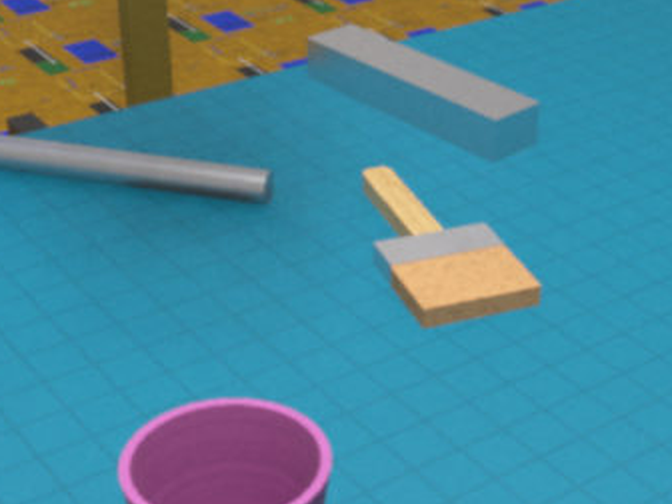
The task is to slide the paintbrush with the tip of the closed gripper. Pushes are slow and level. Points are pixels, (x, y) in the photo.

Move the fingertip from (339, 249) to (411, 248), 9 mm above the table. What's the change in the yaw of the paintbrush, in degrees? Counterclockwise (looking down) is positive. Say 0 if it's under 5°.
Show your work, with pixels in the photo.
In the photo, it goes mostly right.
The center of mass is at (437, 252).
The push's line passes through the center of mass.
Pushing right, through the center of mass, slides it with almost no turn.
Answer: 0
